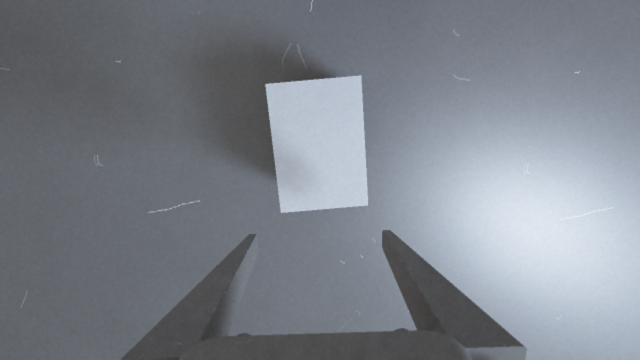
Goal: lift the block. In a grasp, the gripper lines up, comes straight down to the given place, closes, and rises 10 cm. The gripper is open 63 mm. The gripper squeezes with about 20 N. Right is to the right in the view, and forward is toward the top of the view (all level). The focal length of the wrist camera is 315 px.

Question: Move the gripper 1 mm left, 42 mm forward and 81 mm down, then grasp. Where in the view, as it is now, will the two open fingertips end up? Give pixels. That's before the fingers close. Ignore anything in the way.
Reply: [273, 141] and [360, 138]

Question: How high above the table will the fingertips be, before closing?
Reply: 31 mm

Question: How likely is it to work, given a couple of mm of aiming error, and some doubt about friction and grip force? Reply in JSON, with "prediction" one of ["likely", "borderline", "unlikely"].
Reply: {"prediction": "likely"}

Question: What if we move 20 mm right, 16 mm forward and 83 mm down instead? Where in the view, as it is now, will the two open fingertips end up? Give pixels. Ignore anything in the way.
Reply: [303, 175] and [387, 173]

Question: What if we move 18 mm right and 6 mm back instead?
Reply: [293, 253] and [416, 249]
